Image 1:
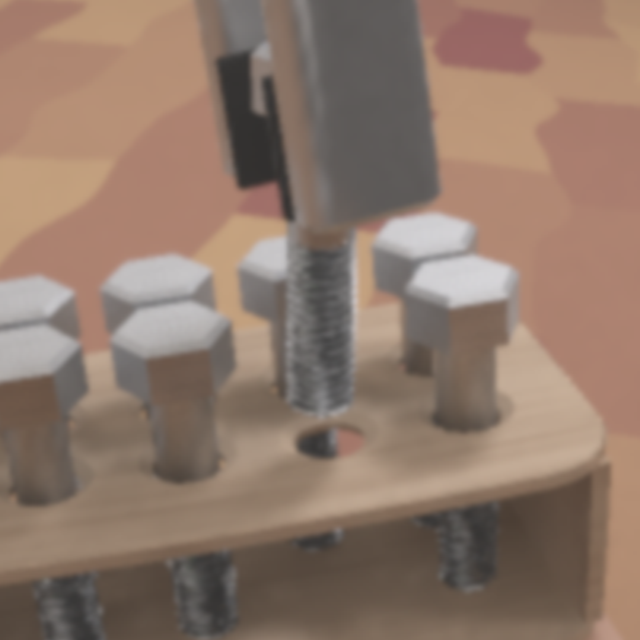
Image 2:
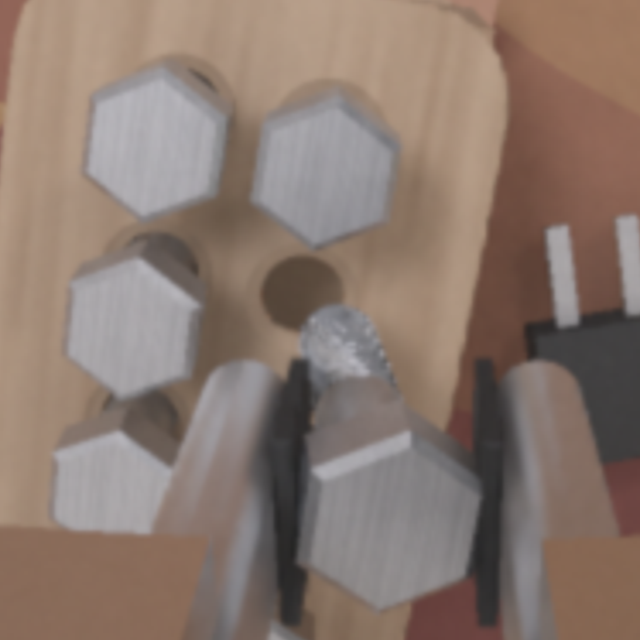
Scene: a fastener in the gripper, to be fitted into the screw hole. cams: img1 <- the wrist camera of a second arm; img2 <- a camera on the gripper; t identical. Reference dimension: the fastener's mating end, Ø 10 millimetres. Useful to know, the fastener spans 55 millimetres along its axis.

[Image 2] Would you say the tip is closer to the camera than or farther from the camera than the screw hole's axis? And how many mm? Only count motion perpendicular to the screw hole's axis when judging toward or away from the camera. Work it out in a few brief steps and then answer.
Image 2: tip at [337, 340], screw hole at [302, 298]
Image 1: tip at [320, 401], screw hole at [329, 433]
Let g be the gap along the axis, d the offset away from image 2's camera, and s the offset to the right in image 2
s ≈ 4.8 mm
In image 2 it looks 4.8 mm out along the axis: 0.32 g + 0.95 d - 0.04 s = 4.8
In image 1 it looks 4.9 mm out along the axis: 0.87 g - 0.14 d - 0.48 s = 4.9
Solving: g = 8.7 mm, d = 2.3 mm
Final answer: 2.3 mm farther

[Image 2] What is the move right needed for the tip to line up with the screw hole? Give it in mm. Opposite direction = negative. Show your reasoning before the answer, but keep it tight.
Tip at [337, 340], screw hole at [302, 298]
Gap along the axis ≈ 8.7 mm
Pushed straight in, it lands at [338, 317]
Its miss has a component of 36.7 px right
Scale that way ≈ 7.59 px/mm
Offset = 36.7 / 7.59 = 4.8 mm
Final answer: -4.8

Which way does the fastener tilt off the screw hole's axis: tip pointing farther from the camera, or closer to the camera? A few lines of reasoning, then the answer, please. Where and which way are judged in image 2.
Tip at [337, 340]
50 mm back along its center line: [388, 507]
If it were straight, that would be at [335, 534]
The difference has a component of 27.3 px closer to the camera
At about 9.76 px/mm, that's 27.3 / 9.76 = 2.8 mm
Its rear end leans asin(2.8 / 50) = 3° that way, so its tip points farther from the camera
Final answer: farther

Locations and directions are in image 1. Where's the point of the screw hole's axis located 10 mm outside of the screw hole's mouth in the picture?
[324, 375]

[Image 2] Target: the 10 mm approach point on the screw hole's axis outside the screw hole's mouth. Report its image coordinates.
[299, 324]

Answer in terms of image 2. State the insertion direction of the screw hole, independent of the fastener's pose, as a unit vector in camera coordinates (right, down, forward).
[-0.06, -0.18, 0.98]

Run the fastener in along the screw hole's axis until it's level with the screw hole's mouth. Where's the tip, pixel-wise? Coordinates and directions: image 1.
[324, 451]
